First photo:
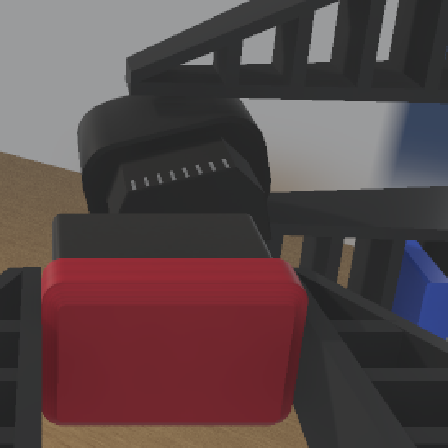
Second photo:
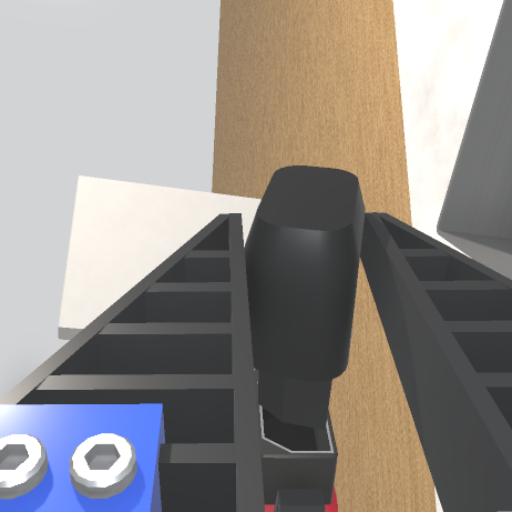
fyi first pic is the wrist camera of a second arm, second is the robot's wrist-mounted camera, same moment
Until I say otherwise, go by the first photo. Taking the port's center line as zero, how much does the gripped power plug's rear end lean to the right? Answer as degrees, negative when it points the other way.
0

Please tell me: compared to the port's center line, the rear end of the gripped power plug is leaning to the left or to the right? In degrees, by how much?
0 degrees

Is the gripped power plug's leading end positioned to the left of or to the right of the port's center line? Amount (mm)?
right, 7 mm

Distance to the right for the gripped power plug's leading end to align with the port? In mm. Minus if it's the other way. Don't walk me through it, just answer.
-7

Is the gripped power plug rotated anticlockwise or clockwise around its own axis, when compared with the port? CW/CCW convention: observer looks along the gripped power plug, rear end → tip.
clockwise

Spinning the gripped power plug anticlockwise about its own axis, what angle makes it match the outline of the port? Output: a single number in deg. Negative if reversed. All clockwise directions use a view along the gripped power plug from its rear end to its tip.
15

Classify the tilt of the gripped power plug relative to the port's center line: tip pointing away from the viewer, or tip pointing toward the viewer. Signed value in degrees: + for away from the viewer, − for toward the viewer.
1
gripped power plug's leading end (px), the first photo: (189, 219)
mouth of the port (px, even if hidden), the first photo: (149, 267)
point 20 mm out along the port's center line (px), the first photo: (135, 208)
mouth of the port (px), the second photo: (292, 408)
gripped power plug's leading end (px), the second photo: (298, 381)
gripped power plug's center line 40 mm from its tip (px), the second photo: (309, 201)
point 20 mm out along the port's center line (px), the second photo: (297, 336)
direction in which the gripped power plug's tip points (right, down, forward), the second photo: [0.01, 0.89, 0.45]
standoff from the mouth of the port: 15 mm
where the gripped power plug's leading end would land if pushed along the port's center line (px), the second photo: (293, 434)
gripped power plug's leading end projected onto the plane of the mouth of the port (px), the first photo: (205, 264)

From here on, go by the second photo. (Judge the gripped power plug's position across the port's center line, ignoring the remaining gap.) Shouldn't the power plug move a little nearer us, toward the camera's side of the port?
No

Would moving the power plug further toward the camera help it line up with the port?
No
